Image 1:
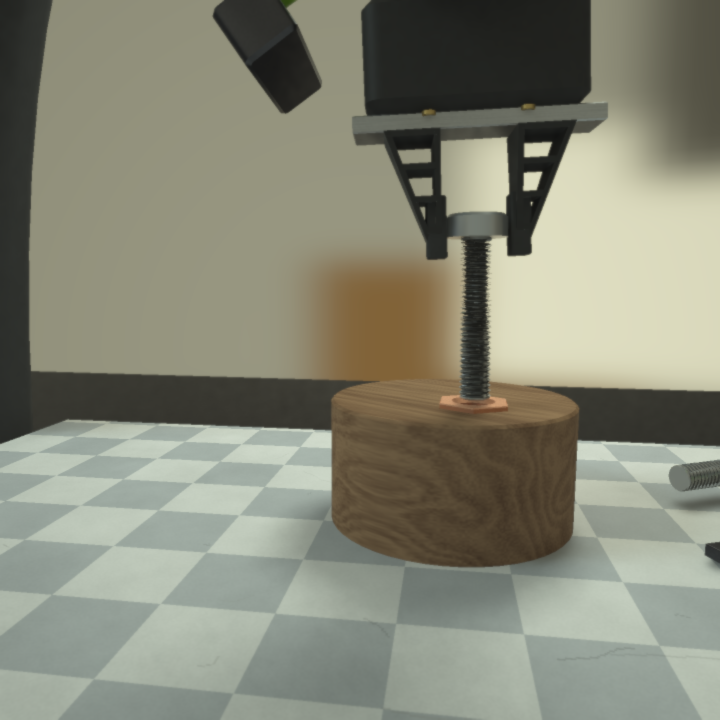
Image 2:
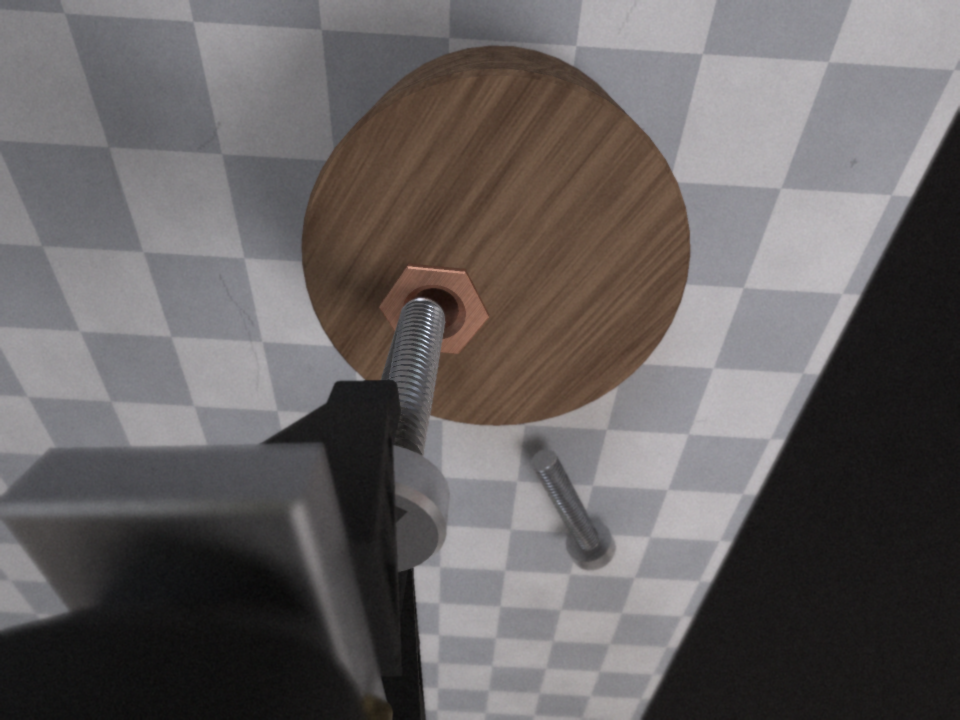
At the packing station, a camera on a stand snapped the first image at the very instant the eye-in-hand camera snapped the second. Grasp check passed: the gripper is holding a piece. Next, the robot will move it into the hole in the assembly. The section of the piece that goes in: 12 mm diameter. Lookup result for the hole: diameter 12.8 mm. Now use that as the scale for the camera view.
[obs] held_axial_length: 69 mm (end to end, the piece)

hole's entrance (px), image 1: [473, 400]
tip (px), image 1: [474, 397]
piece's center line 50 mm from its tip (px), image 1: [476, 265]
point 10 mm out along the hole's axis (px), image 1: [474, 375]
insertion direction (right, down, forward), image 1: [-0.01, 0.99, 0.12]
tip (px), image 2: [423, 316]
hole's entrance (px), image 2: [434, 313]
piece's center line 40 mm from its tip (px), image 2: [400, 415]
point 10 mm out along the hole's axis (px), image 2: [430, 333]
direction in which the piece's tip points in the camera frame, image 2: [0.03, -0.56, 0.83]
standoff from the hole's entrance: 1.7 mm
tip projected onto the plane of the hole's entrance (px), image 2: [423, 313]
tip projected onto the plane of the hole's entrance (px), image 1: [474, 402]
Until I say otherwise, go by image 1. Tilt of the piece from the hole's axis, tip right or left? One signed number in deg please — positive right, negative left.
1
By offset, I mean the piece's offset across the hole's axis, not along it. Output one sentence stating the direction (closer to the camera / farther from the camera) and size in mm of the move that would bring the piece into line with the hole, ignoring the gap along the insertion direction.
Move it 2.7 mm farther from the camera.
